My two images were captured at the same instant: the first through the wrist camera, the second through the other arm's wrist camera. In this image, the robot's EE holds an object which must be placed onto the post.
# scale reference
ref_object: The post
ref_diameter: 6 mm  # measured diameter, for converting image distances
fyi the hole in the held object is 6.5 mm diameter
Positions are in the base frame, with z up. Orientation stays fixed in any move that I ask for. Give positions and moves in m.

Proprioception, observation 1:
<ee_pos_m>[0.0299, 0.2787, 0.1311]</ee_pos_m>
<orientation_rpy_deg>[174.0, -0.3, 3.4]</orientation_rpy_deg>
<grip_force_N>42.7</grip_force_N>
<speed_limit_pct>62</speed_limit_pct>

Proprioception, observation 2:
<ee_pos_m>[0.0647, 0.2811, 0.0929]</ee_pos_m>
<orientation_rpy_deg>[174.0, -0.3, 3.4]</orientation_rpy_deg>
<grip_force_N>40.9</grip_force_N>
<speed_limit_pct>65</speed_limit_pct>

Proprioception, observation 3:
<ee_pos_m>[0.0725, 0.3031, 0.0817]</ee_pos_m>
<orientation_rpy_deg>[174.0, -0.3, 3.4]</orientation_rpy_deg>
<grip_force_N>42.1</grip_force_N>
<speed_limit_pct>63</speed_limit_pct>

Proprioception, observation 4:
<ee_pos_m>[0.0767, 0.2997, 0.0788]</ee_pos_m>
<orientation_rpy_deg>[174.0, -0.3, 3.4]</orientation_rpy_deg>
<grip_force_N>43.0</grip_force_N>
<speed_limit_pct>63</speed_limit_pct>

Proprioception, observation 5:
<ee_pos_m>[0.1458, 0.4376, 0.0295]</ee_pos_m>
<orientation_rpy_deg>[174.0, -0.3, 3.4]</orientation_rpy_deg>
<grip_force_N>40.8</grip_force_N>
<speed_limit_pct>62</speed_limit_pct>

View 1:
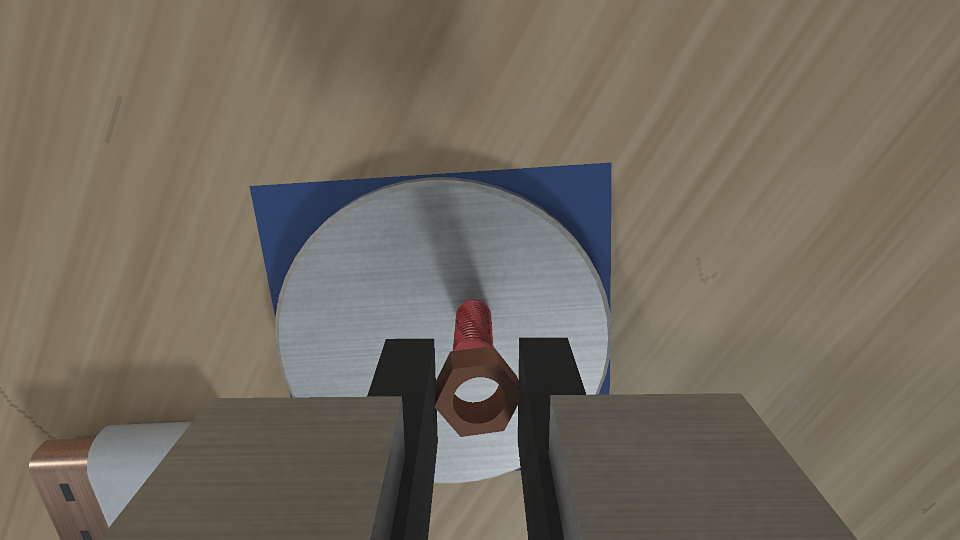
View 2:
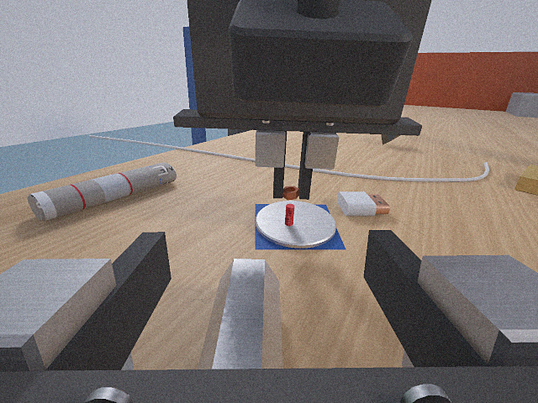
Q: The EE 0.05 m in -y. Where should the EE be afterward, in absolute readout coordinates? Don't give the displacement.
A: [0.1458, 0.3876, 0.0295]
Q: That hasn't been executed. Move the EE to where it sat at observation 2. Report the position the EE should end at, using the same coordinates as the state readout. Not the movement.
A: [0.0647, 0.2811, 0.0929]
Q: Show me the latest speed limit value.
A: 62%
